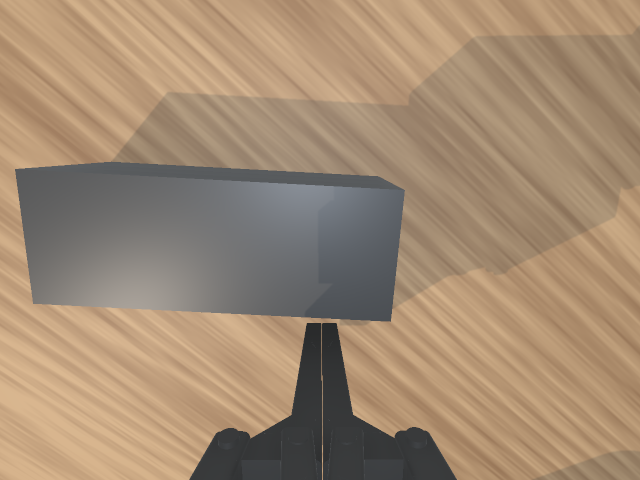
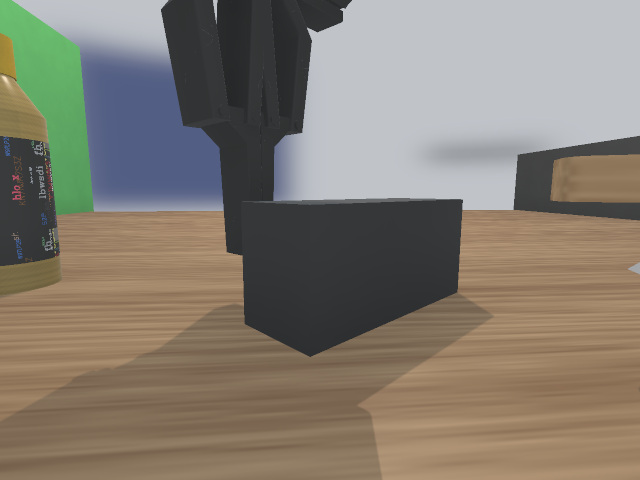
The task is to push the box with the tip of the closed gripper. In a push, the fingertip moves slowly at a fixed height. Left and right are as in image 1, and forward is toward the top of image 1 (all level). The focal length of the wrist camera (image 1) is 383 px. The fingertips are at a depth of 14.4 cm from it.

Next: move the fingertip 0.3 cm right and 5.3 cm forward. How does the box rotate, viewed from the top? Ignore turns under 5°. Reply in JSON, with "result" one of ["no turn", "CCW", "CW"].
{"result": "CCW"}

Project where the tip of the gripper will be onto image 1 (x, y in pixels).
(329, 210)

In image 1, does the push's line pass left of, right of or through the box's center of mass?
Right of it
